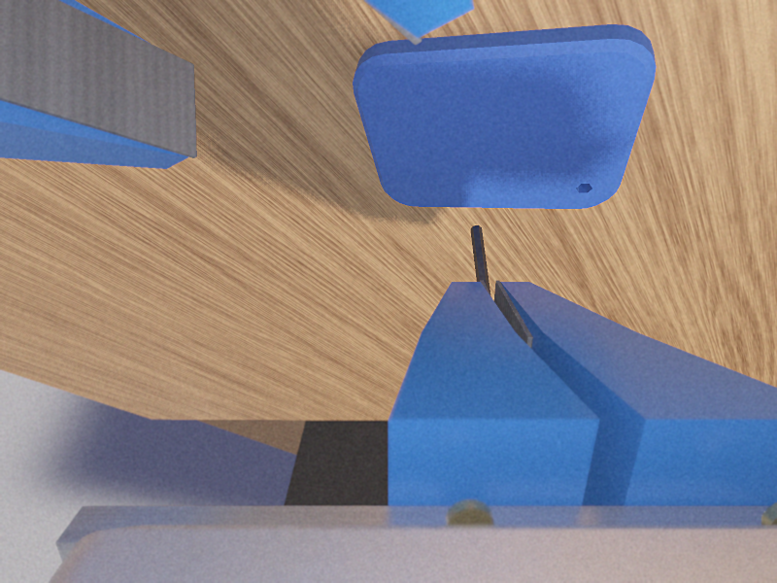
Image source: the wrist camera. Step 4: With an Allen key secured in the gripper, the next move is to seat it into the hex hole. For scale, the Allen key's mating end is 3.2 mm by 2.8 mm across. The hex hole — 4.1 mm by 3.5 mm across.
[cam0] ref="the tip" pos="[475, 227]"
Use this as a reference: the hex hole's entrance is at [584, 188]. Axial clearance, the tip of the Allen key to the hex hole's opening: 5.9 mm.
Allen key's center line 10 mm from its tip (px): [479, 257]
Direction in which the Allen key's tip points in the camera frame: [-0.02, -0.88, 0.47]
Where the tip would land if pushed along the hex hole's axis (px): [477, 211]
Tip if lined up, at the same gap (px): [584, 206]

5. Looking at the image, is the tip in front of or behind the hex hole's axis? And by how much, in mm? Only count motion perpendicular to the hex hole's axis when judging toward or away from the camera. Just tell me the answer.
Behind, 10 mm

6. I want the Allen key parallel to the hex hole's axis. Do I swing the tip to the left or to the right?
Right

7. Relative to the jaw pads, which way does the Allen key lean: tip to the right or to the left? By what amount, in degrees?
Left, 1°
